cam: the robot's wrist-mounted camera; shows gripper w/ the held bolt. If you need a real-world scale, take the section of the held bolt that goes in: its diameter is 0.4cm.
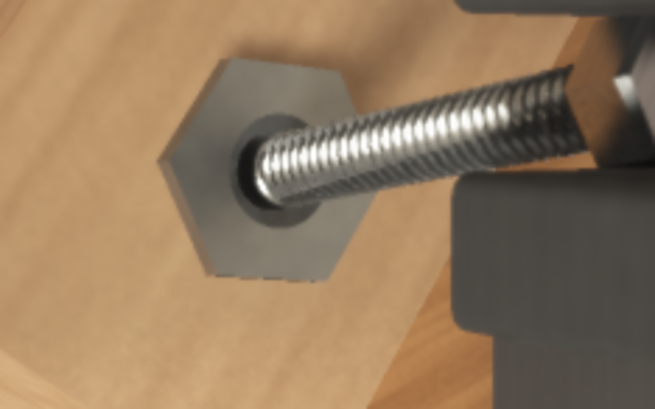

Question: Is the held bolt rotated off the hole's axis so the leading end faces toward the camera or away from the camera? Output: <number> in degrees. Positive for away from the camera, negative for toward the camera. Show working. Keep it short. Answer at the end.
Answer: If it were straight, the held bolt would be seen about 30° from end-on
It's seen about 34° from end-on
Its rear end leans 34 - 30 = 4° away from the camera, so its leading end points toward the camera
Final answer: -4

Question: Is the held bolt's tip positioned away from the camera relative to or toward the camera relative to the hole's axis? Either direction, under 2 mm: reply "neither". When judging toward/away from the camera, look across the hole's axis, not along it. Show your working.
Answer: Leading end at (283, 170), hole at (280, 171)
Gap along the axis ≈ 0.3 mm
Pushed straight in, it lands at (280, 170)
Its miss has a component of 0.1 px toward the camera
Scale that way ≈ 16.41 px/mm
Offset = 0.1 / 16.41 = 0.0 mm
Final answer: neither

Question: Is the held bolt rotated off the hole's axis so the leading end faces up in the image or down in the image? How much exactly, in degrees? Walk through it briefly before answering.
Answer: Leading end at (283, 170)
20 mm back along its center line: (528, 119)
If it were straight, that would be at (508, 159)
The difference has a component of 39.4 px up in the image
At about 22.47 px/mm, that's 39.4 / 22.47 = 1.8 mm
Its rear end leans asin(1.8 / 20) = 5° that way, so its leading end points down in the image
Final answer: Down, 5 degrees

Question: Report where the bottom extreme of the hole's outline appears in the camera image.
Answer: (282, 210)

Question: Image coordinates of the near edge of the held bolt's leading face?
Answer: (252, 172)

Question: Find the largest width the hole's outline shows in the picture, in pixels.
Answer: 79 px

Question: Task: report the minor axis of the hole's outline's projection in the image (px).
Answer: 68 px

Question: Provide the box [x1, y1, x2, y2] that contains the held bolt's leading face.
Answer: [252, 134, 313, 206]

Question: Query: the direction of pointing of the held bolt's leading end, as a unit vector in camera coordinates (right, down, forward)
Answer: [-0.60, 0.15, 0.78]

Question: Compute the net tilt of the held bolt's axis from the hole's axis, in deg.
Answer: 6 degrees
